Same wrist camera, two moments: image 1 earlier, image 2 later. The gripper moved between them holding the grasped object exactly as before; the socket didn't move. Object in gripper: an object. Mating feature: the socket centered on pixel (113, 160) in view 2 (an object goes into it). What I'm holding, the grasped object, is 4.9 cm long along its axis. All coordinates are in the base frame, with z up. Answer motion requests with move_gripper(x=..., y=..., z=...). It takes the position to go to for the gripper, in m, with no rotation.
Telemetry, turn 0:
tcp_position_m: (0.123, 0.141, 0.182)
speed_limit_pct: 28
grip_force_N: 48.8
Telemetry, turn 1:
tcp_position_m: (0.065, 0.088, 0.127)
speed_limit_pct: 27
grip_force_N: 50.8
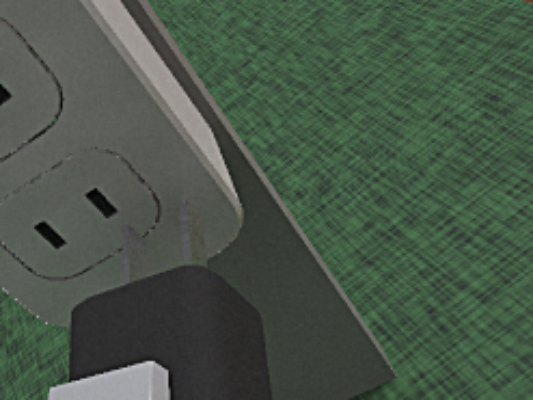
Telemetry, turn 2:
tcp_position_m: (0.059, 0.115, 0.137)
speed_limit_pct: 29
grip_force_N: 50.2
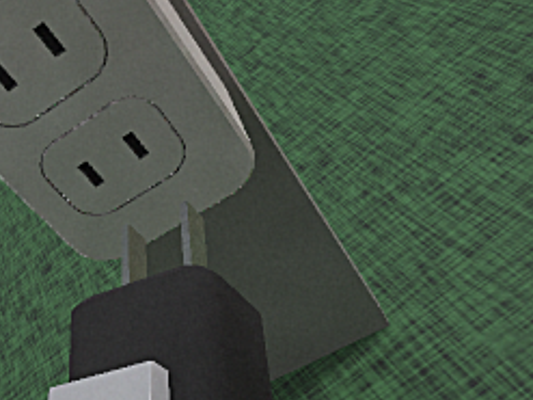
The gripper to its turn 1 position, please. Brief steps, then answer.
Now at (0.059, 0.115, 0.137)
Move by (0.006, -0.027, -0.010)
x: 0.059 + 0.006 = 0.065
y: 0.115 - 0.027 = 0.088
z: 0.137 - 0.010 = 0.127
=> move_gripper(x=0.065, y=0.088, z=0.127)
